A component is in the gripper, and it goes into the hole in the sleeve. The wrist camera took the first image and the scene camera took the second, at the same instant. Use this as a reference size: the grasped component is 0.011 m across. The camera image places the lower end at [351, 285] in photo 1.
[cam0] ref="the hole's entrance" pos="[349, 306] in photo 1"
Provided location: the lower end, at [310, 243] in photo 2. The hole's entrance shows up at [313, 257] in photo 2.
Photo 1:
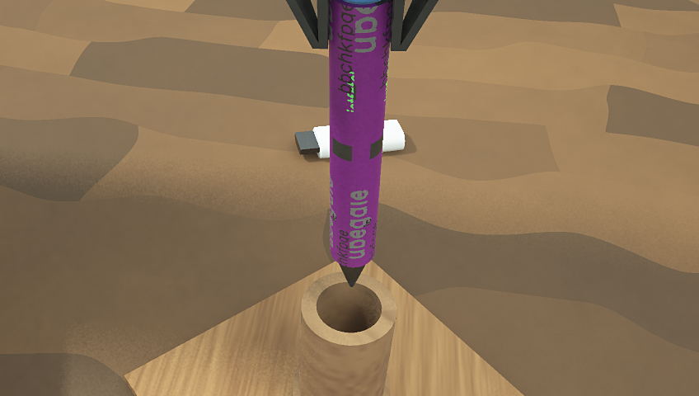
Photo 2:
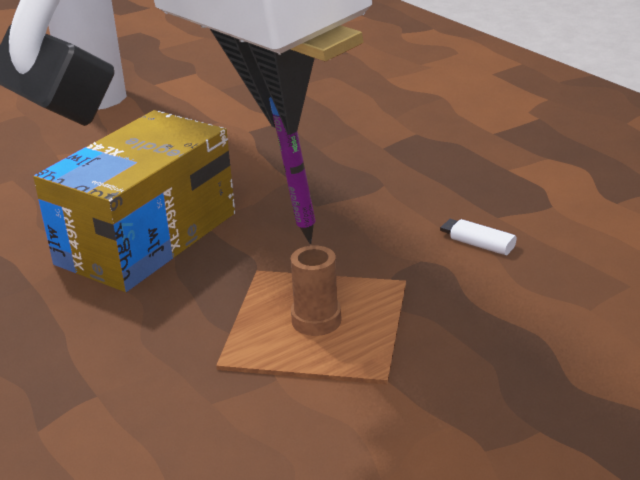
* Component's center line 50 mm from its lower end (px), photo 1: [356, 143]
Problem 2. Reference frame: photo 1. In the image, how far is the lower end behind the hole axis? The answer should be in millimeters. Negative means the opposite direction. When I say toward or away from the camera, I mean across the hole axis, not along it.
-1.4
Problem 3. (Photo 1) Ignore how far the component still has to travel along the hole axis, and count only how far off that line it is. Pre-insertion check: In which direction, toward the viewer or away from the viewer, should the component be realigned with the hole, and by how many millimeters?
Away from the viewer, 1.4 mm
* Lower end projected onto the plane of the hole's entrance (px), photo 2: [311, 258]
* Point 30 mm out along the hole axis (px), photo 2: [310, 212]
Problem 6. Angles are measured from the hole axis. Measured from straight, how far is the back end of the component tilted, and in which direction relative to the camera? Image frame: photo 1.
7.2°, toward the camera
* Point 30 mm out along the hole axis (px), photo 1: [356, 225]
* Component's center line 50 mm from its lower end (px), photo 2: [294, 169]
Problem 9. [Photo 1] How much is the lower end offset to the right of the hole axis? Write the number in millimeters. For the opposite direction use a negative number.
+0.1
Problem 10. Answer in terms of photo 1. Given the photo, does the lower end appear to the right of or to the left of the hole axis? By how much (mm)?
Right, 0.1 mm
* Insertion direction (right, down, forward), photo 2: [0.04, 0.85, 0.53]
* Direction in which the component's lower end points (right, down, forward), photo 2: [0.16, 0.81, 0.56]
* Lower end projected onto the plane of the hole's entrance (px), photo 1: [349, 310]
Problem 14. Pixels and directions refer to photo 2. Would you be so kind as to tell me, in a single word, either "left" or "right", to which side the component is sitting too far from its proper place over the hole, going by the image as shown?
left
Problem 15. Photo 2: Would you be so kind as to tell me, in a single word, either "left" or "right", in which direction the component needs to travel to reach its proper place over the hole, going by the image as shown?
right
